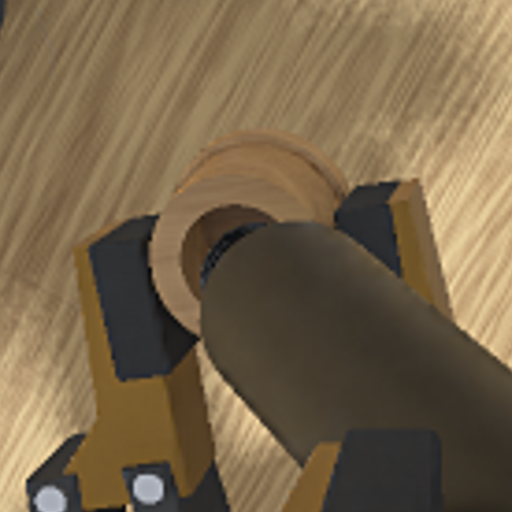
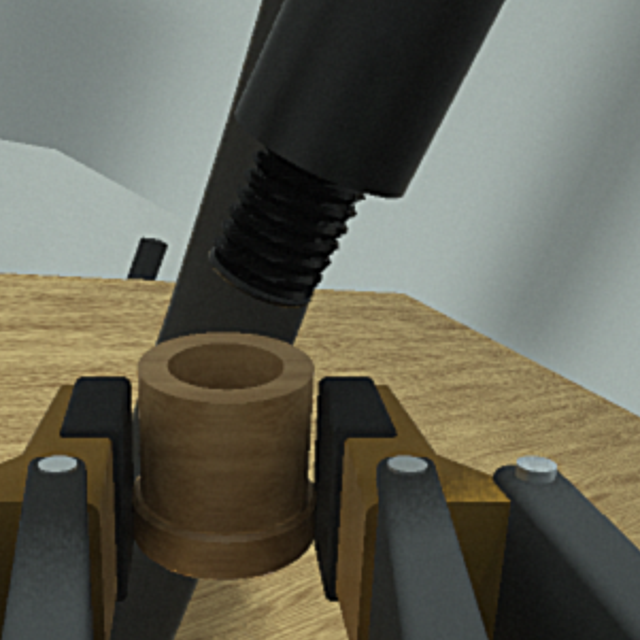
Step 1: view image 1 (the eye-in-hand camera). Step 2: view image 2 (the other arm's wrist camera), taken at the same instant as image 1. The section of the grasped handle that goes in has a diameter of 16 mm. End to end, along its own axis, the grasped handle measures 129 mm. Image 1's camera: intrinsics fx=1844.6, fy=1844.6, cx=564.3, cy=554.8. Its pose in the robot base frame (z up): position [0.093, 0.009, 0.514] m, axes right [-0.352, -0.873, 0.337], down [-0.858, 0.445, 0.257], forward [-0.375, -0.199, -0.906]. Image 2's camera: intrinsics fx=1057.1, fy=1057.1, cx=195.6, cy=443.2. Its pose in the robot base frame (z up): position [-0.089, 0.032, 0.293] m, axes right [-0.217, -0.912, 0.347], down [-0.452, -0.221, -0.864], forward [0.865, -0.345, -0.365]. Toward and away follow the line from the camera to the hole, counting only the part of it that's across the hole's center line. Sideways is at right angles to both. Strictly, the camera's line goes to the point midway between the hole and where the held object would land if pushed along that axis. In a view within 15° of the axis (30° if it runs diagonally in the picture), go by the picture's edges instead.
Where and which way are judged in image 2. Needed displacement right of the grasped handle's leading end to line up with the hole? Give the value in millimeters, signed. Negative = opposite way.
-4.4
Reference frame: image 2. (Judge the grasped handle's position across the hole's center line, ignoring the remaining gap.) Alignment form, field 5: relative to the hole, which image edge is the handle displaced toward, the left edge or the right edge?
Right edge
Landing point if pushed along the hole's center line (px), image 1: (268, 254)
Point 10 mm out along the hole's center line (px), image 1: (227, 281)
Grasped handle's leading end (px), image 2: (258, 279)
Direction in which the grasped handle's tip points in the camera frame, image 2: [-0.39, 0.79, 0.48]
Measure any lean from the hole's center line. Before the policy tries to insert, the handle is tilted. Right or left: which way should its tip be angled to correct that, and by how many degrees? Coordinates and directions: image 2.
Right, 22.9 degrees
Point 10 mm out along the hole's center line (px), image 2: (226, 299)
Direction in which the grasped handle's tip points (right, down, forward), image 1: [-0.40, -0.37, 0.84]
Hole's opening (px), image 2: (225, 365)
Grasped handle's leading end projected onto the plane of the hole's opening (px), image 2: (256, 363)
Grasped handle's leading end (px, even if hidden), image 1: (255, 277)
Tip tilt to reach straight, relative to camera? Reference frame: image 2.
2.9° toward the camera.
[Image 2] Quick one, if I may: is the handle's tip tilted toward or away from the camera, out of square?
Away
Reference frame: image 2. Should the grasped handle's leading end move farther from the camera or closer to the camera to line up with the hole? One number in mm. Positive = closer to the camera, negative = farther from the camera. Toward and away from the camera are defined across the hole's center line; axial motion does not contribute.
0.8
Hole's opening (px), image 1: (239, 262)
